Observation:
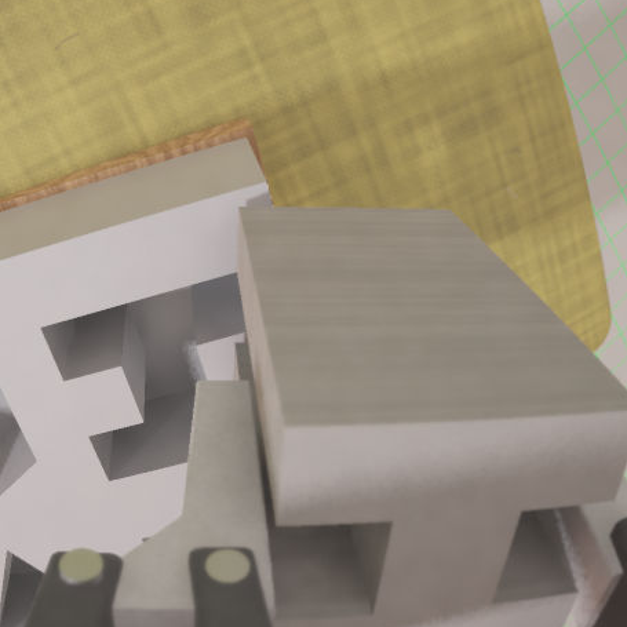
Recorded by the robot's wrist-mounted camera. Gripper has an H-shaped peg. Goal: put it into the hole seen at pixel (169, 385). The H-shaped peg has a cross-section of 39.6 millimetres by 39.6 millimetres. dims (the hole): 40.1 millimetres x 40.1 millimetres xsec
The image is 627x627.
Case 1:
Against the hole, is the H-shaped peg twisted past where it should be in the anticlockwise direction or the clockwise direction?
clockwise
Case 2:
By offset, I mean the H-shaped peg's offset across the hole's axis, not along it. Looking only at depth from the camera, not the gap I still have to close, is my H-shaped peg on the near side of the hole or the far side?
It's on the near side.
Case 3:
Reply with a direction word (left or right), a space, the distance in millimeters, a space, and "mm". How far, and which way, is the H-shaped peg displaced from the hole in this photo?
right 35.9 mm
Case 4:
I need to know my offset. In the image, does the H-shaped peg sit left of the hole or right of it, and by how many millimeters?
Right of it, 35.9 mm
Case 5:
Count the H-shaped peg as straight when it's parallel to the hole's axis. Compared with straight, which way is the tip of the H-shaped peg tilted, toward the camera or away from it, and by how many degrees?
Away from the camera, 2.1°
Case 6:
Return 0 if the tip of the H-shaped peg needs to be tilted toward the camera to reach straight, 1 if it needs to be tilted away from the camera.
0
